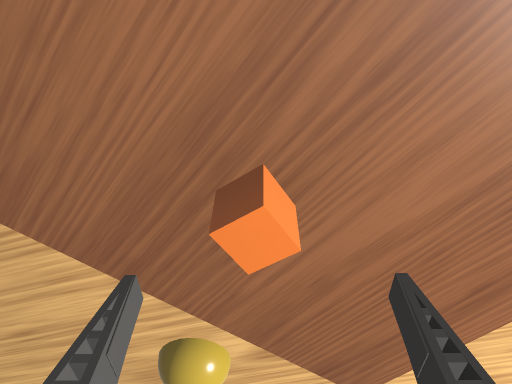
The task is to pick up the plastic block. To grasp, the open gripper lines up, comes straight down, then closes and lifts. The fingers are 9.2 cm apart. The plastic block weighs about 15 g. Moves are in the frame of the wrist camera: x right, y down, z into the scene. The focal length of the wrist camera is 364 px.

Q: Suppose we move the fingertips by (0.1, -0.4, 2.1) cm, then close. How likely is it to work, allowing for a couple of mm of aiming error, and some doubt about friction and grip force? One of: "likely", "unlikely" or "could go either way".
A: unlikely
